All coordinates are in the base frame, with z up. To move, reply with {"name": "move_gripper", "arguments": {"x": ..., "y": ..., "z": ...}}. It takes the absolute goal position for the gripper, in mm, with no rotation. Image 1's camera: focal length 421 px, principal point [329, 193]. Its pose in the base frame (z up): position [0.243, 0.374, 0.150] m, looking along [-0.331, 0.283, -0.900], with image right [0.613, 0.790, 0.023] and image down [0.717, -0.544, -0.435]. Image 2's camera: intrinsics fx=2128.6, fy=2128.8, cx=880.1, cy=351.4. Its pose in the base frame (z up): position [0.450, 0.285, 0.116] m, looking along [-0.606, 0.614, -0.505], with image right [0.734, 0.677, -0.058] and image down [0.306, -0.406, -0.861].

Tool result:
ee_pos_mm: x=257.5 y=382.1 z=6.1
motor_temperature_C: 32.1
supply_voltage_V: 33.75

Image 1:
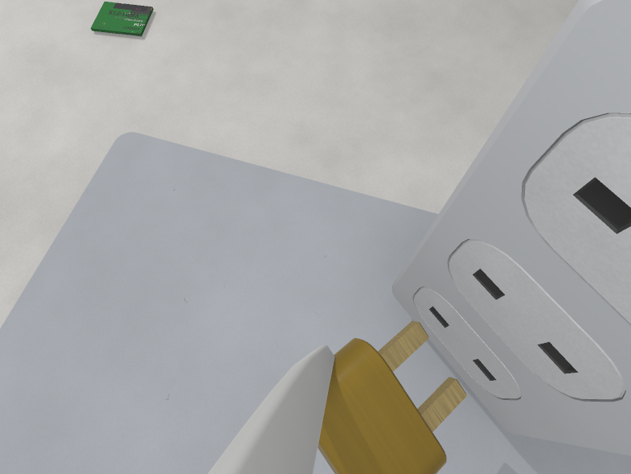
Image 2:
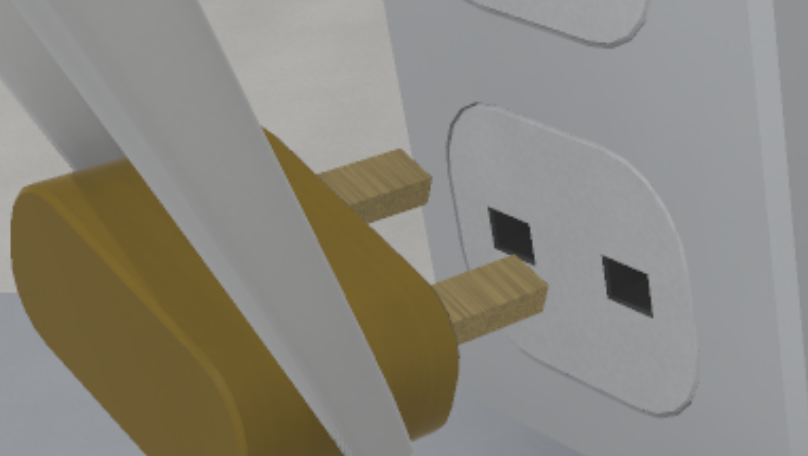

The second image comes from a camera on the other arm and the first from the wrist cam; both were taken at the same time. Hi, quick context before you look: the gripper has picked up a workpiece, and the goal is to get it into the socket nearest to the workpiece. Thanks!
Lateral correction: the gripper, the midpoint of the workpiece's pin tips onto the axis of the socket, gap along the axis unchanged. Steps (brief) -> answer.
Now at x=257.5 y=382.1 z=6.1
Move by x=2.1 y=0.0 z=-8.7
x: 257.5 + 2.1 = 259.6
y: 382.1 + 0.0 = 382.1
z: 6.1 - 8.7 = -2.6
Final answer: {"name": "move_gripper", "arguments": {"x": 259.6, "y": 382.1, "z": -2.6}}
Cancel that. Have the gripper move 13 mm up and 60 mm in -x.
{"name": "move_gripper", "arguments": {"x": 197.5, "y": 382.1, "z": 19.1}}
